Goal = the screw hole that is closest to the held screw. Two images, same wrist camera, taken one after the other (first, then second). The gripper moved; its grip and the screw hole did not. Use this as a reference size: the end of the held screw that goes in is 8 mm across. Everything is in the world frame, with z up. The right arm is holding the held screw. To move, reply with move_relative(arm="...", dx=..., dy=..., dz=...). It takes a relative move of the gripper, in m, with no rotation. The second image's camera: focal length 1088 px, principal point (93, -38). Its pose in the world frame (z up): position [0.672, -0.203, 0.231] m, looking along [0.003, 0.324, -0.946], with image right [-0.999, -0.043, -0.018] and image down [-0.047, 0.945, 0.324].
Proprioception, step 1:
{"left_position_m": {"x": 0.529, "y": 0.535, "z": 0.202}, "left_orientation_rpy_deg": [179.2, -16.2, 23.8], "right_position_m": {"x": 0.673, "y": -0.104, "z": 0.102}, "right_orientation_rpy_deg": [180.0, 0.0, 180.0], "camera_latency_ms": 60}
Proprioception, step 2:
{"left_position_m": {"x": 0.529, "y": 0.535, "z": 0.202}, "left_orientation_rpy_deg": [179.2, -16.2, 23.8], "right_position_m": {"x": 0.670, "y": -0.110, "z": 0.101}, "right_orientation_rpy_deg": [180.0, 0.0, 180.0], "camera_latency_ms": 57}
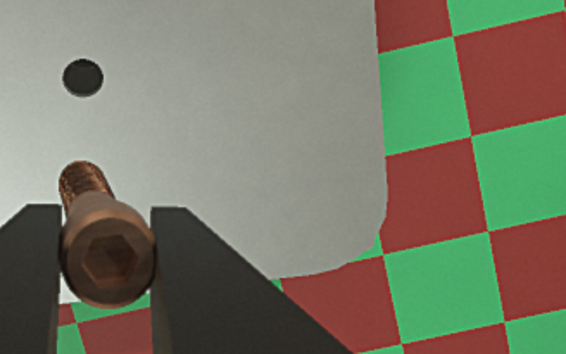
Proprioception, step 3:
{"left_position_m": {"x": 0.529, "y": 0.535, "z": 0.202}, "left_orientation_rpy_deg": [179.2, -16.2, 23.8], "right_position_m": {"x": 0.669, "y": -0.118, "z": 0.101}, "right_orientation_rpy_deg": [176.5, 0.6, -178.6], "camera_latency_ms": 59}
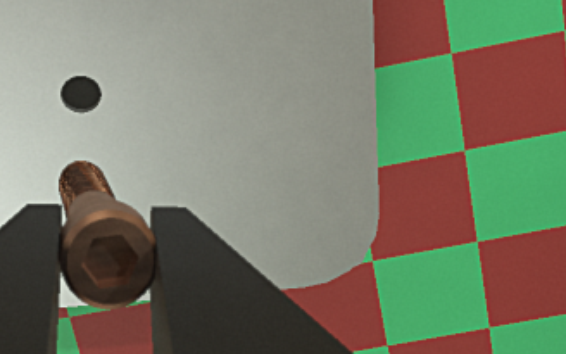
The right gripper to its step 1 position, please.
move_relative(arm="right", dx=0.004, dy=0.014, dz=0.001)

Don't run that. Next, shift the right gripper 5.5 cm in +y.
move_relative(arm="right", dx=0.000, dy=0.055, dz=0.000)
